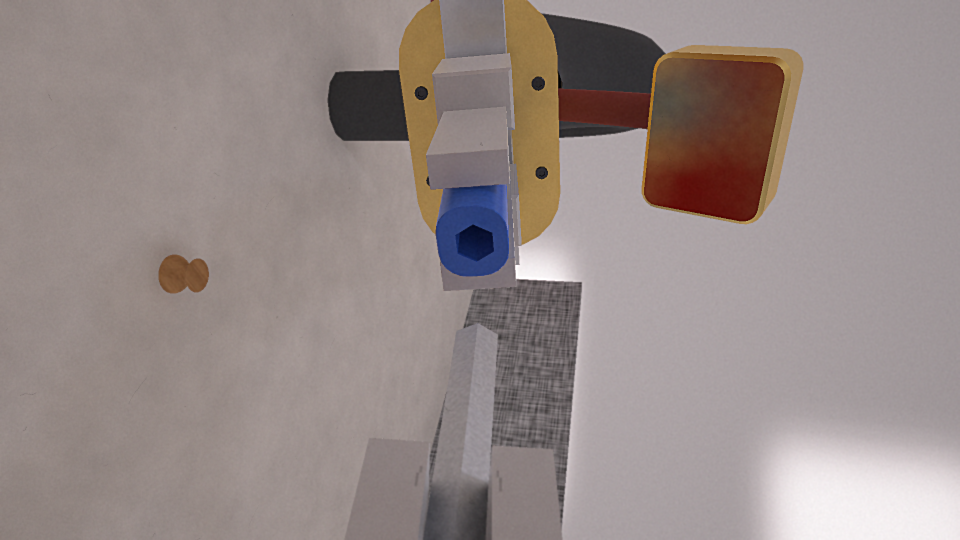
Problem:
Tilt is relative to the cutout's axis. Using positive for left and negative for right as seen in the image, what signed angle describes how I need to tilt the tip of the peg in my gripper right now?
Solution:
2°
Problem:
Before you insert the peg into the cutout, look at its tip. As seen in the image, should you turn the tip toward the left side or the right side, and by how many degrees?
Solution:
The left side, 2 degrees
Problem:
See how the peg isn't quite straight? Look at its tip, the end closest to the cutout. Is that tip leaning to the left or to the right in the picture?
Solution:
Right
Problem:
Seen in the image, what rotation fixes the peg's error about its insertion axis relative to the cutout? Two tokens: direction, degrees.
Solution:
anticlockwise 9
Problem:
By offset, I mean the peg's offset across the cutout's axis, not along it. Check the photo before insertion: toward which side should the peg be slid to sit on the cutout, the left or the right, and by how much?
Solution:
The left, 1.6 mm
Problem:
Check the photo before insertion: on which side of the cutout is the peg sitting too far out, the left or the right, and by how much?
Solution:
The right, 1.6 mm
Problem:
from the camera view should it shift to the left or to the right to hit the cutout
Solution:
to the left
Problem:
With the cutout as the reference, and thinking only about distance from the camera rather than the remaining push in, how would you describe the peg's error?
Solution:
Further from the camera than the target
